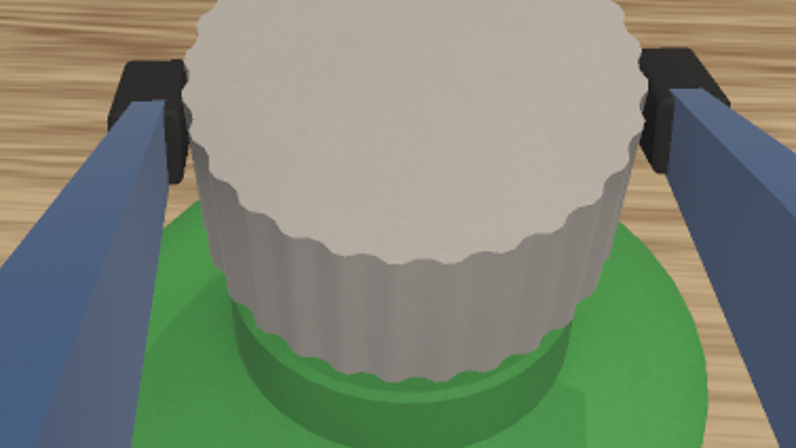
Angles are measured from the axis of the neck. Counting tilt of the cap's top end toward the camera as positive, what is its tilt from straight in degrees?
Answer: 8.8°
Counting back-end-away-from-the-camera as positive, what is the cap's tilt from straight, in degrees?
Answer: -8.8 degrees
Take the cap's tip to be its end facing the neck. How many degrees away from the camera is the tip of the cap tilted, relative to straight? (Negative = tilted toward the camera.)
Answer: 8.8°
